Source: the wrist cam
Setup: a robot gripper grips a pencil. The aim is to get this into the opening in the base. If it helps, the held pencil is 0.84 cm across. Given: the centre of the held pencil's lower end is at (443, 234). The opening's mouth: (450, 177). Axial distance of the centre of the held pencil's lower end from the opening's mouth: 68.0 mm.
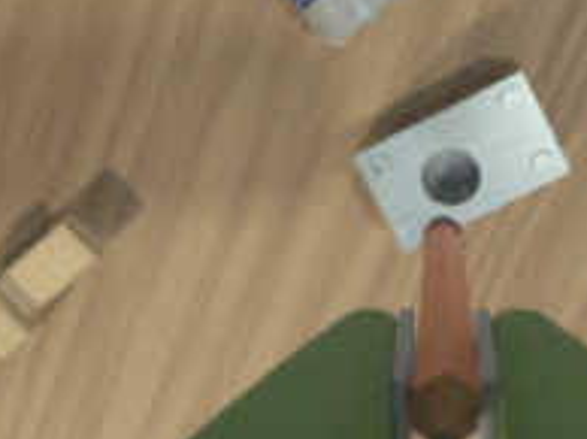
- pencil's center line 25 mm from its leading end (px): (443, 252)
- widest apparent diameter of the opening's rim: 60 px
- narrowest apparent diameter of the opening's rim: 58 px
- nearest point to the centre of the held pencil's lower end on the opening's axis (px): (449, 242)
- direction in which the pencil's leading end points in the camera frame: [0.00, -0.14, 0.99]
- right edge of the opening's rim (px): (480, 177)
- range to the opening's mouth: 31.5 cm
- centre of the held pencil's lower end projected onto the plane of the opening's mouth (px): (445, 170)

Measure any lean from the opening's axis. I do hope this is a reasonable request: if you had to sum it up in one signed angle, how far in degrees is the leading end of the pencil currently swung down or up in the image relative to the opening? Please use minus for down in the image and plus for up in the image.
-6.8°

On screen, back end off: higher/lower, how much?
Higher, 6.8°
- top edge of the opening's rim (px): (451, 147)

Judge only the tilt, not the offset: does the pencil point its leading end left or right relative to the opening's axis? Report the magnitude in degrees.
0.7 degrees left

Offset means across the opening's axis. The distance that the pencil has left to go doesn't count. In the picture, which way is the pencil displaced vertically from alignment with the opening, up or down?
Up

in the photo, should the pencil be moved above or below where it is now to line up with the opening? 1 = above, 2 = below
2
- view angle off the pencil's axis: 7.9 degrees
